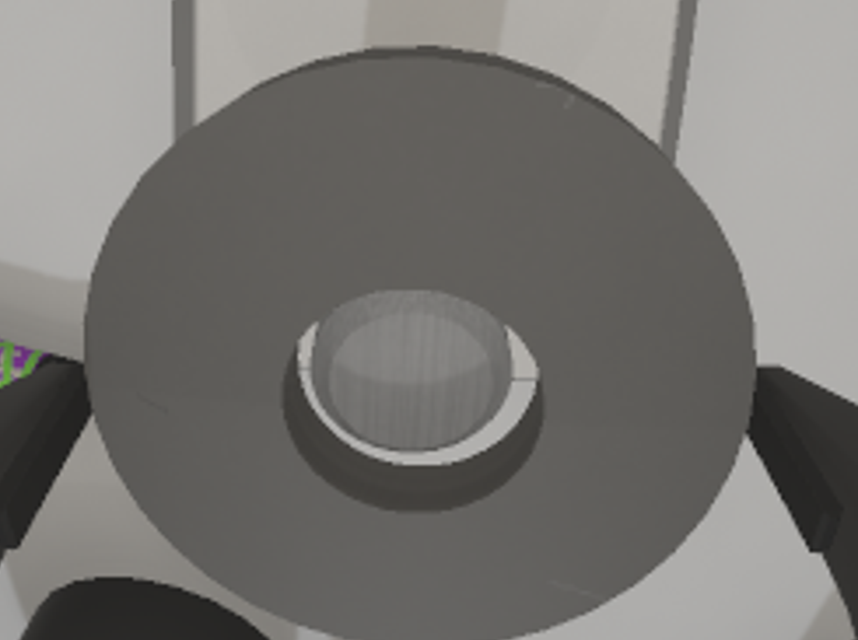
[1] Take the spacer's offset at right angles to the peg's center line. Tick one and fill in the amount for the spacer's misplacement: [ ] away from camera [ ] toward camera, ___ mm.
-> Toward camera, 4.3 mm
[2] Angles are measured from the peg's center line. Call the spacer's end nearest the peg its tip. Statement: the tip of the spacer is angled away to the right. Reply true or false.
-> true
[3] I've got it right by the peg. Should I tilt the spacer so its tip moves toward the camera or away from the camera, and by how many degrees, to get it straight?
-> Tip toward the camera, 4°
